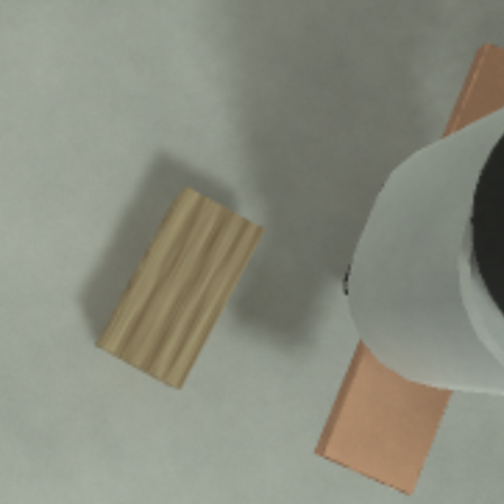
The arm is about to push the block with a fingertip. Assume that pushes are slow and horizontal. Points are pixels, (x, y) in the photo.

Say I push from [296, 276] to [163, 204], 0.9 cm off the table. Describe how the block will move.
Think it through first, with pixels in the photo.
In the photo, it goes mostly left.
The center of mass is at [176, 289].
The push's line passes above the center of mass.
Pushing left, above the center of mass, turns it counterclockwise.
Answer: It slides, and turns counterclockwise by about 60° (seen from above).
